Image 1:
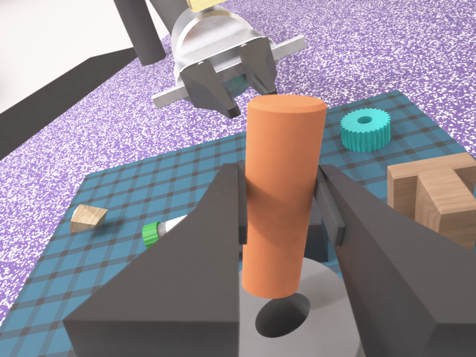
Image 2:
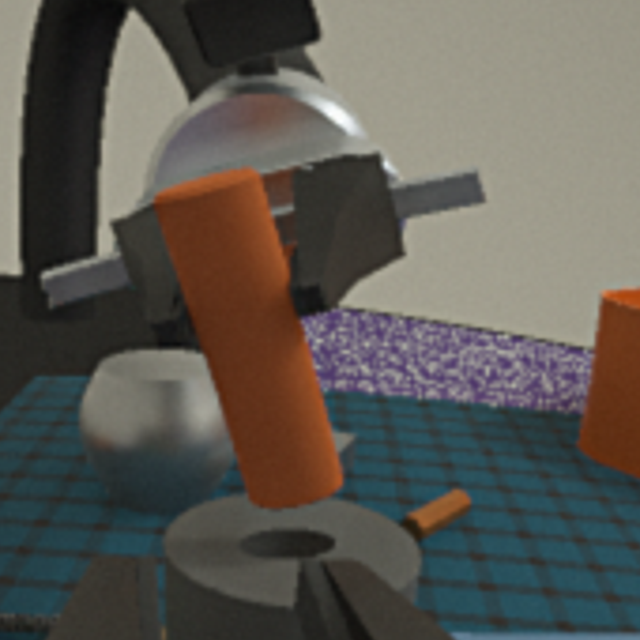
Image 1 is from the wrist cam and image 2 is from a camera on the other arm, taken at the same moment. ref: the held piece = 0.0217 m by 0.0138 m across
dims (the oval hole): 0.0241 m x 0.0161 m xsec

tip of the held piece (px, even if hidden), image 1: (270, 286)
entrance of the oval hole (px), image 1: (282, 314)
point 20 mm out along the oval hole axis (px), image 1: (271, 285)
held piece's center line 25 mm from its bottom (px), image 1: (274, 235)
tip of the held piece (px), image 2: (297, 494)
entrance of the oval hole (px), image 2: (287, 543)
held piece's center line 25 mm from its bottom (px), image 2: (269, 394)
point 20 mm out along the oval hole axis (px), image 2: (292, 463)
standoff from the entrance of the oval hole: 14.3 mm
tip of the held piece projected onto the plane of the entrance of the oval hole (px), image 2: (293, 551)
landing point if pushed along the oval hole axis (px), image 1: (277, 305)
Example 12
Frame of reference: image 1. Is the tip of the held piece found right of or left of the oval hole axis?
left
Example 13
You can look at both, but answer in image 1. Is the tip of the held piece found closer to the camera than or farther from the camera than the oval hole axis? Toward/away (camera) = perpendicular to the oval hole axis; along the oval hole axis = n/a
farther
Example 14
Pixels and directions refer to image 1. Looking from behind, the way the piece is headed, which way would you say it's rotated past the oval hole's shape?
Clockwise.
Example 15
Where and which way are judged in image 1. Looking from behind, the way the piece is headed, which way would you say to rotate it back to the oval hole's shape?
Counterclockwise.
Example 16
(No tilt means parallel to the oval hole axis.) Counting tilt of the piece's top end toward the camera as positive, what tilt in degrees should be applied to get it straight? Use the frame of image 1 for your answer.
3°
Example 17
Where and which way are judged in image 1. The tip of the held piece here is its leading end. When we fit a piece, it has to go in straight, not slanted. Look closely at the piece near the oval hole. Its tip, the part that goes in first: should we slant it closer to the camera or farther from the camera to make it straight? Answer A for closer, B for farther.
B
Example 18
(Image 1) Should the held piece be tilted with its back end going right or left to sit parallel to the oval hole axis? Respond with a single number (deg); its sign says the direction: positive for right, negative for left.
-18
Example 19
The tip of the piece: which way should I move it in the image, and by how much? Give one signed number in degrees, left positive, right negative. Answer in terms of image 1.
-18°
